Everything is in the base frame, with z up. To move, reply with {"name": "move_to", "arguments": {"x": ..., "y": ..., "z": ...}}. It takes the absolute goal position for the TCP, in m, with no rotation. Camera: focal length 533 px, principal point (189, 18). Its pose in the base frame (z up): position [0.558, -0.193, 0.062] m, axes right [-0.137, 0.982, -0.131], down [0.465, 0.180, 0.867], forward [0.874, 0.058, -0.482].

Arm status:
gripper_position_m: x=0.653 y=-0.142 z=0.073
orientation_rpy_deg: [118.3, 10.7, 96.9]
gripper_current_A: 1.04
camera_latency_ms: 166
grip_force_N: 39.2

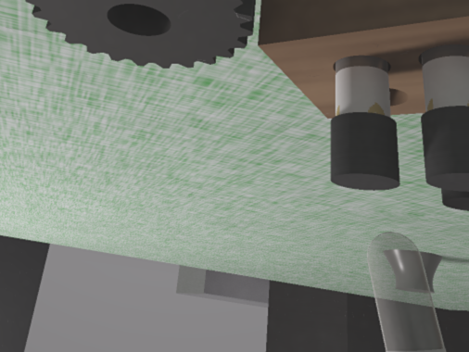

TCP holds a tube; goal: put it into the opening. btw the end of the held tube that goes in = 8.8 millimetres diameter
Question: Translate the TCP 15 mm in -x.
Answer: {"name": "move_to", "arguments": {"x": 0.638, "y": -0.142, "z": 0.073}}

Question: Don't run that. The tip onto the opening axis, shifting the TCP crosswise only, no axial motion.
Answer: {"name": "move_to", "arguments": {"x": 0.653, "y": -0.142, "z": 0.073}}
